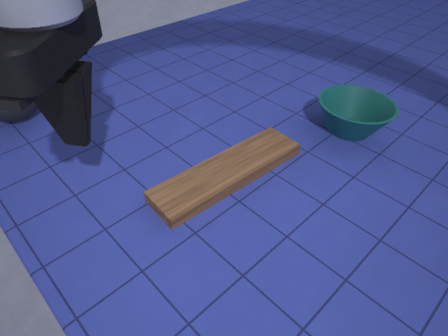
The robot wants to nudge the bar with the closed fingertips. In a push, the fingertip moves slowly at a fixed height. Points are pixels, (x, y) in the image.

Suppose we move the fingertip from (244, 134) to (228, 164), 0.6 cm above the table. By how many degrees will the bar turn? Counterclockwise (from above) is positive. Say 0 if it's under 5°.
-15
